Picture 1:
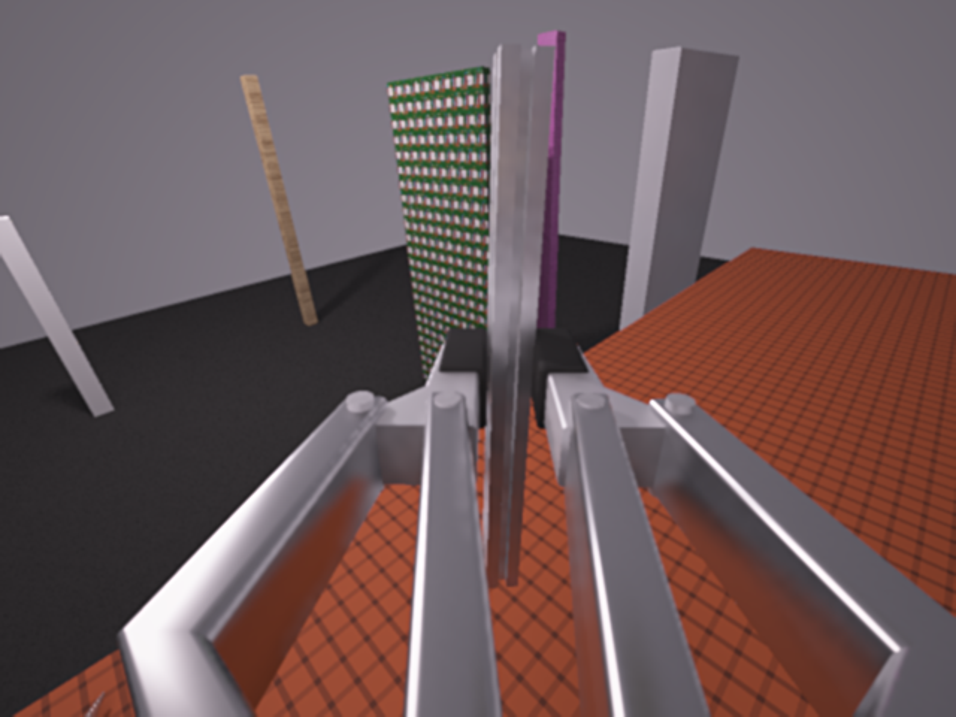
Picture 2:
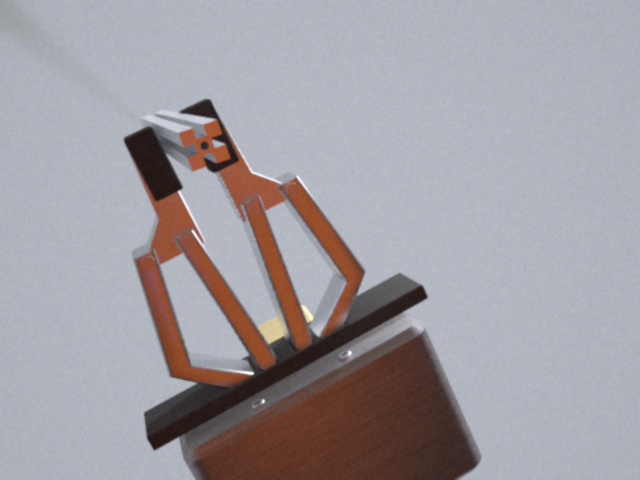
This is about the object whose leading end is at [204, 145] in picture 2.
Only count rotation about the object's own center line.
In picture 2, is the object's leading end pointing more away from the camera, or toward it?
toward
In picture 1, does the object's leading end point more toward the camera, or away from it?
away
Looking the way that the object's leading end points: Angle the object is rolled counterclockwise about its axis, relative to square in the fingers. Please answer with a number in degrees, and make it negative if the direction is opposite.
+7
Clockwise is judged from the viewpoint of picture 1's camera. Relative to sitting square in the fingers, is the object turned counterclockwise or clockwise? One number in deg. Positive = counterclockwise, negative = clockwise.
+7
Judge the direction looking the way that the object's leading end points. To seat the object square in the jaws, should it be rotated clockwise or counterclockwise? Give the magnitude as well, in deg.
clockwise, 7 degrees
